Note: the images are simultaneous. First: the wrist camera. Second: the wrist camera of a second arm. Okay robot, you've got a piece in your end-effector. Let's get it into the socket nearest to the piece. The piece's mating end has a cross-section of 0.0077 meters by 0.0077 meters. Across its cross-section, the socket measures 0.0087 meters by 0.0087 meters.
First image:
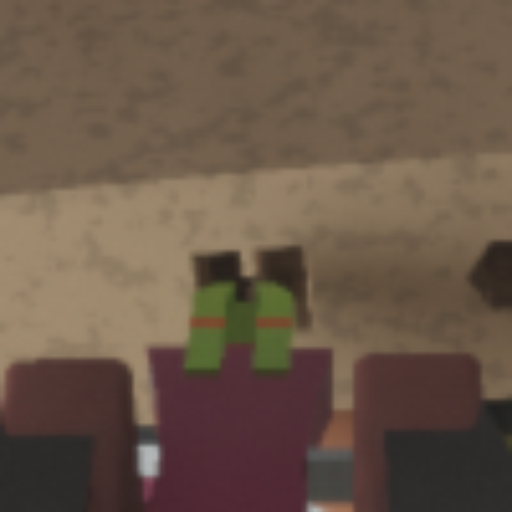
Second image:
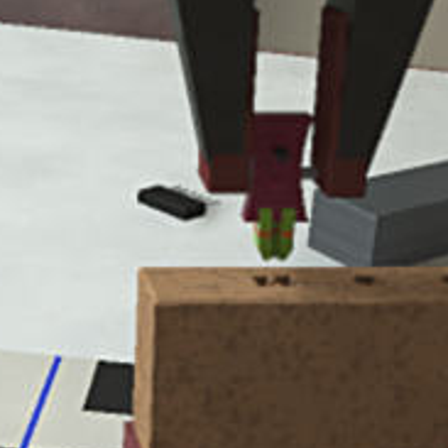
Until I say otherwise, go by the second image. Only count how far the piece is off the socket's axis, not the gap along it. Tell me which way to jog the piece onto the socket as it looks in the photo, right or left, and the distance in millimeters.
Right, 0.9 millimeters

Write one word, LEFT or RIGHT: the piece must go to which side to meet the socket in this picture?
RIGHT

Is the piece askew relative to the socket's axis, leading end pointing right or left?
Right

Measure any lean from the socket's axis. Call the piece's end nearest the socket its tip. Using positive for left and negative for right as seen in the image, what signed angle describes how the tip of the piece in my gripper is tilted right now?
-2°

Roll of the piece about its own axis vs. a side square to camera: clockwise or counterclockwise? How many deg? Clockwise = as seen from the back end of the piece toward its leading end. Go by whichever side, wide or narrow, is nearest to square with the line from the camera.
Hard to tell from this view: probably between 3 deg counterclockwise and 36 deg counterclockwise. I'd look again from closer, or from another side.

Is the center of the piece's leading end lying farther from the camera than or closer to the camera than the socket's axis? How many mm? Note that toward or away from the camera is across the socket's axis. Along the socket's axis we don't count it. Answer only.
Farther, 2.1 mm

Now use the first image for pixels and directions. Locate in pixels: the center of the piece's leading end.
(246, 308)

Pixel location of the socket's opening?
(254, 294)

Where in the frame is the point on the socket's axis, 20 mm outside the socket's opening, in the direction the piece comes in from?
(251, 464)

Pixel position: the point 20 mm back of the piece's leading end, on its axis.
(232, 487)

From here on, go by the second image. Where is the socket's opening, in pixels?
(275, 280)

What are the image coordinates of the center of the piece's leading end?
(272, 257)

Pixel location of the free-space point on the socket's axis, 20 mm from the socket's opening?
(281, 189)

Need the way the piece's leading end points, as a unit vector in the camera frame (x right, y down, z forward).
[-0.02, 0.92, 0.39]

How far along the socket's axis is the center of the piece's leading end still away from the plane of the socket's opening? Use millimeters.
4.5 mm

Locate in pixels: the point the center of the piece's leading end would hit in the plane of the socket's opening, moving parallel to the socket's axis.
(271, 277)

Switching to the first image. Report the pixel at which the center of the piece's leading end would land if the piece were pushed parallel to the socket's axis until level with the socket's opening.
(247, 273)
